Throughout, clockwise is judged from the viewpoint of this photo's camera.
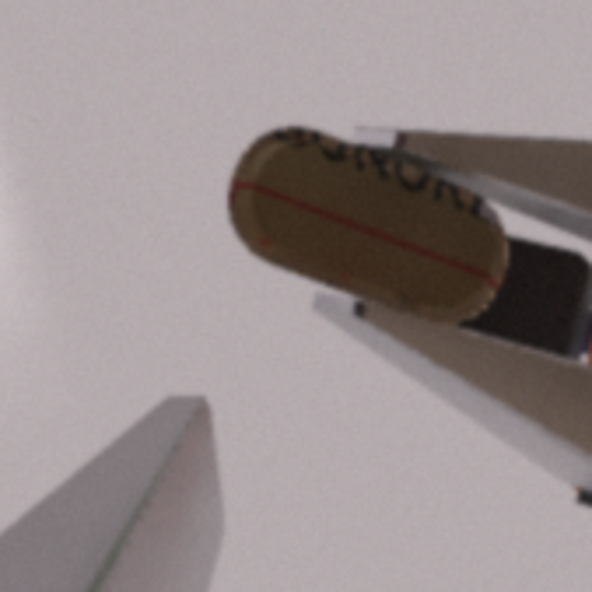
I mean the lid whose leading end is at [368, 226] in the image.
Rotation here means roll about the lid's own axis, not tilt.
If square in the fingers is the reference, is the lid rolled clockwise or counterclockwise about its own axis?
Clockwise
